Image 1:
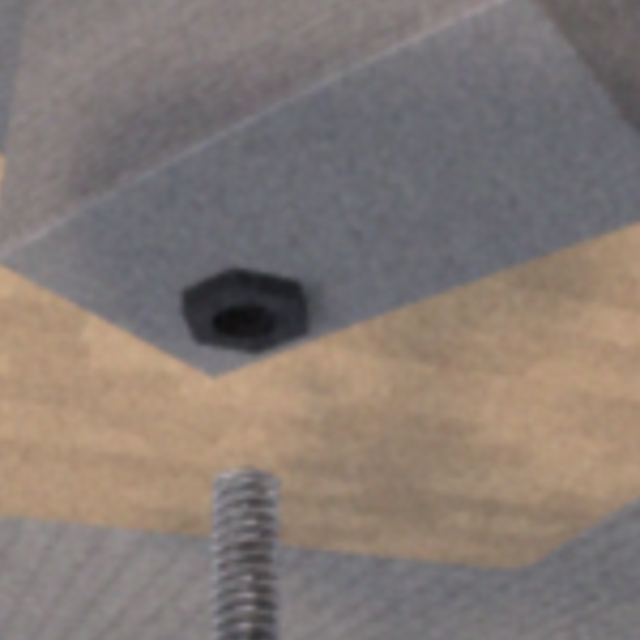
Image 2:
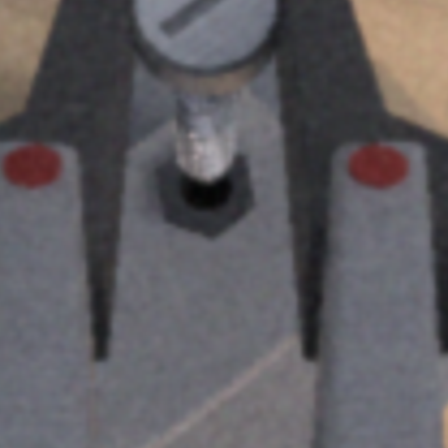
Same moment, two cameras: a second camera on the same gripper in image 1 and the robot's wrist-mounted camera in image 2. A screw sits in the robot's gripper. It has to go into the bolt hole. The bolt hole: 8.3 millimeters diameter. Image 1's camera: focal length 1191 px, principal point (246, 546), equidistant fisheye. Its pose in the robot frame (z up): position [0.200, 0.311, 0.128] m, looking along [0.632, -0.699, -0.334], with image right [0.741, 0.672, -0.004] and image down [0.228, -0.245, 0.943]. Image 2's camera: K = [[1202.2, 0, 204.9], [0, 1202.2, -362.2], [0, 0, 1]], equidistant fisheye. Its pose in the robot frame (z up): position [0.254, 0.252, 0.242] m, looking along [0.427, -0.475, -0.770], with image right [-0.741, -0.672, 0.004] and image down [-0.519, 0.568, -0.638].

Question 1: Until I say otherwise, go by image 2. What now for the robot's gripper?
It's lined up and straight, so slide it straight in.
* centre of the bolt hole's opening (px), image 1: (245, 322)
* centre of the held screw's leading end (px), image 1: (246, 480)
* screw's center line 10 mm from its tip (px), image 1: (246, 564)
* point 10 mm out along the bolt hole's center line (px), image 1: (245, 396)
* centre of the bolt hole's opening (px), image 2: (205, 186)
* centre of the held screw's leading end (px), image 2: (205, 152)
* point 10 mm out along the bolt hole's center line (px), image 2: (205, 171)
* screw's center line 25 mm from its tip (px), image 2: (205, 99)
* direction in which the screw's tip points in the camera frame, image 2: [0.00, 0.64, 0.77]
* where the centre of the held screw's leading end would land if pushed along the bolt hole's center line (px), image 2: (204, 186)
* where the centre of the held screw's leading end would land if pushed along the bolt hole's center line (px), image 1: (246, 322)
